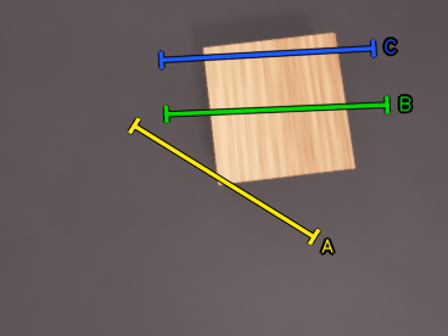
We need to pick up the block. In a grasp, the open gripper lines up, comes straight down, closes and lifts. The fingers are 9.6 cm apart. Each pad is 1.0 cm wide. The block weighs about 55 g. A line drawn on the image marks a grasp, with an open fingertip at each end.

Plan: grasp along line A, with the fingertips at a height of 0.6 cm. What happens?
It slips out as the fingers close.
